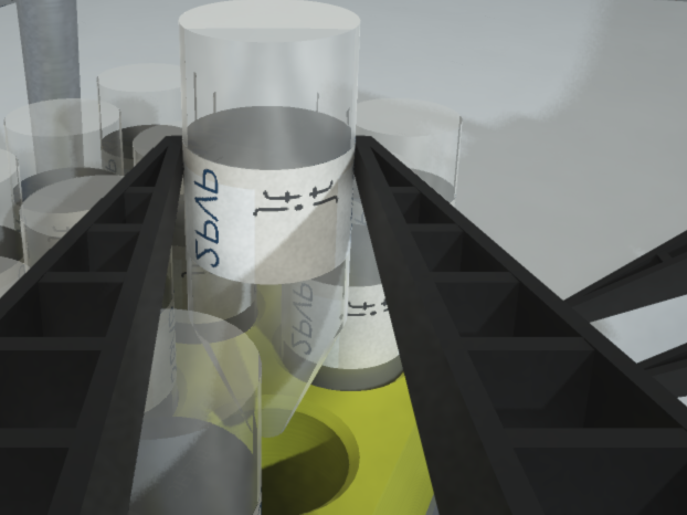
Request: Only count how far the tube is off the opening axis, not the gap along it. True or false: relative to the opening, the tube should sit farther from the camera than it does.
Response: False

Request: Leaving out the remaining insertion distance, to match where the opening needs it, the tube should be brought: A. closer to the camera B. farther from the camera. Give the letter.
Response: A

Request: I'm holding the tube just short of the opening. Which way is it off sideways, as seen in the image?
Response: Left.

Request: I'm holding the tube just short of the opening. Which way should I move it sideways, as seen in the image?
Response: Right.

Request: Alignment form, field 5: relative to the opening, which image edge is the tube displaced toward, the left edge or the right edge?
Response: Left edge
